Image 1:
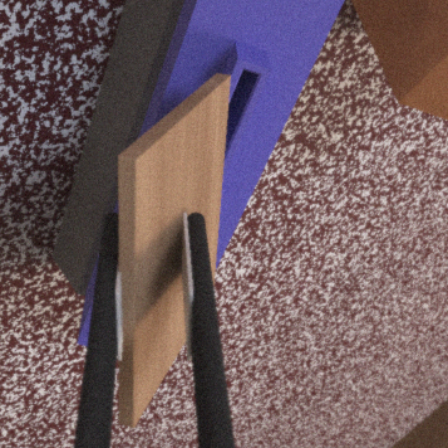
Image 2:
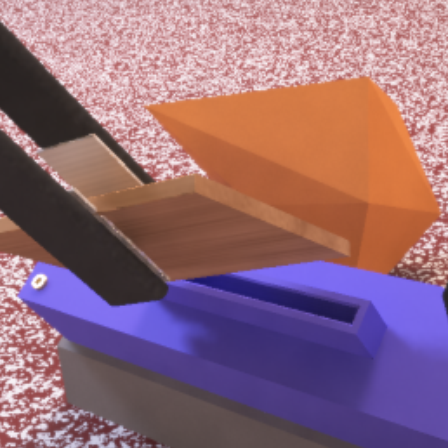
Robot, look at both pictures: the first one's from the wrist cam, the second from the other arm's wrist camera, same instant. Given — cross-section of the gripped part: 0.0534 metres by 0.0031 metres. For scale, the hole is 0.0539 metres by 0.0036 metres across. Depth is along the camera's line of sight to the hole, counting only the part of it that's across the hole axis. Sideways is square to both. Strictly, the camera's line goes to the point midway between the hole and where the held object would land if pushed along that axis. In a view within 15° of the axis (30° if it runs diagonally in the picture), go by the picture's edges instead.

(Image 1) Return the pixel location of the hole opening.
(206, 179)
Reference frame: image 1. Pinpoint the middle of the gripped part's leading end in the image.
(215, 192)
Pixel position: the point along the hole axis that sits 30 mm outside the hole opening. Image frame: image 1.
(209, 258)
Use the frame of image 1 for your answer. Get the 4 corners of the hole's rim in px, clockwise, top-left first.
(243, 70), (259, 75), (175, 268), (162, 264)
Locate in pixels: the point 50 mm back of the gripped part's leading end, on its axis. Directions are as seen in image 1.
(126, 307)
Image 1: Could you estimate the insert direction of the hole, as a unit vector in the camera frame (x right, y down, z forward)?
[0.04, -0.61, 0.79]
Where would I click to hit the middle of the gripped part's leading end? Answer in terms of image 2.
(232, 265)
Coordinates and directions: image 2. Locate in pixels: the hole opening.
(238, 285)
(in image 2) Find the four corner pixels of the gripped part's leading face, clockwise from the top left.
(134, 273), (349, 241), (350, 256), (134, 286)
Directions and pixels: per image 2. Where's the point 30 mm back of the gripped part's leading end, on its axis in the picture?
(142, 235)
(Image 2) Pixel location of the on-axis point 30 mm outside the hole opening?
(173, 207)
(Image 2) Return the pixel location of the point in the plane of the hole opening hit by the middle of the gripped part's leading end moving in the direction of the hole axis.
(242, 277)
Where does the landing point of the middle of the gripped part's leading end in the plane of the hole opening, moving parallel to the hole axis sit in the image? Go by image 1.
(214, 181)
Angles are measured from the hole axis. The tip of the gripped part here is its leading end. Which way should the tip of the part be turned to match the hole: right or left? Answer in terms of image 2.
Left
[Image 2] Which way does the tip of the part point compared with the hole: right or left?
Right
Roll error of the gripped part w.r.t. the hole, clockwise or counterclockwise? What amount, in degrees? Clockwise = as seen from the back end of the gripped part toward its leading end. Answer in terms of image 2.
counterclockwise, 18°
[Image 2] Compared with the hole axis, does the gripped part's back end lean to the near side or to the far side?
near side
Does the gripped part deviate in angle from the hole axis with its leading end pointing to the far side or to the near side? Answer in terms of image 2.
far side
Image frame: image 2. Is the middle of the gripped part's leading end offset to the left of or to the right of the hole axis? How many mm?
right, 1.7 mm
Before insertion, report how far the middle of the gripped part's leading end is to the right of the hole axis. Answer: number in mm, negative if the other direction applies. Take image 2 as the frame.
1.7
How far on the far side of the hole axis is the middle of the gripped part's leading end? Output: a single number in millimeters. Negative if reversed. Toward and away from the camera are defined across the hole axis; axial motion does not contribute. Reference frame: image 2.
1.1
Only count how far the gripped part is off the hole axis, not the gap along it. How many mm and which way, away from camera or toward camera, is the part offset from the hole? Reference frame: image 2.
1.1 mm away from the camera.
